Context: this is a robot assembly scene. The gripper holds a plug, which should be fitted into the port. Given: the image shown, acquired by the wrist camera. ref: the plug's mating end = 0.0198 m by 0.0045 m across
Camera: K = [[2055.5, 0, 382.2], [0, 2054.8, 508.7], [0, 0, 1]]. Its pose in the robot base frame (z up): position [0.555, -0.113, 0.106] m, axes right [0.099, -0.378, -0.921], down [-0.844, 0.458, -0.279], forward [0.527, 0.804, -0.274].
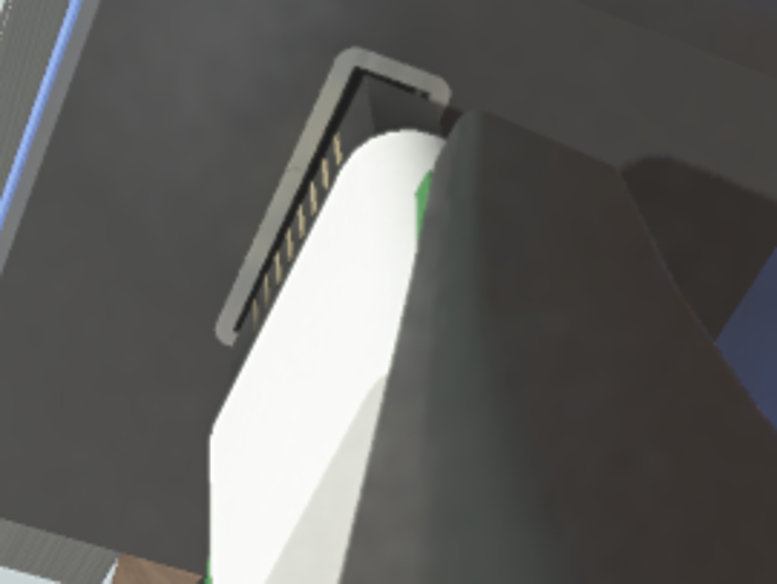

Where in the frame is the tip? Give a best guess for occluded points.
(329, 228)
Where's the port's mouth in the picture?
(327, 216)
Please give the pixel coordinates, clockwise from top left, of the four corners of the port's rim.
(354, 64), (432, 92), (303, 354), (232, 330)
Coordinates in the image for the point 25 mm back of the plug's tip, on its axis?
(357, 469)
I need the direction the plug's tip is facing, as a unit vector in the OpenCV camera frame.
[-0.08, -0.59, 0.80]
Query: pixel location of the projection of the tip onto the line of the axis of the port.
(327, 227)
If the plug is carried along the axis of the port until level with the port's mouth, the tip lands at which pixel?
(329, 218)
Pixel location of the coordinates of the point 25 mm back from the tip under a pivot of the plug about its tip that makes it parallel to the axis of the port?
(332, 503)
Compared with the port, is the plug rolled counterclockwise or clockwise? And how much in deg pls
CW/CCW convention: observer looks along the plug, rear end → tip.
clockwise, 2.5°
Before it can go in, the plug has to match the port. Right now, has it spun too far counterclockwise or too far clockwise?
clockwise
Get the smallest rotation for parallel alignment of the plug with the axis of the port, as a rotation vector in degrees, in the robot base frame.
[0, 1, -6]
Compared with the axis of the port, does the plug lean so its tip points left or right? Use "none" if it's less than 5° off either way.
none
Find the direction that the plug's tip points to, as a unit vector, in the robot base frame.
[0.91, 0.41, 0.01]
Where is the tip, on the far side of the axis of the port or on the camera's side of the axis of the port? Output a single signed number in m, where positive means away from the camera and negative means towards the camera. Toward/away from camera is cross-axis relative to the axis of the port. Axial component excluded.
0.0001
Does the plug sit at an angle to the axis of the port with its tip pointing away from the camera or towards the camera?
away
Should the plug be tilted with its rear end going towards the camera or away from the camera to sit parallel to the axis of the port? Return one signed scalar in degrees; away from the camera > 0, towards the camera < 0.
4.8
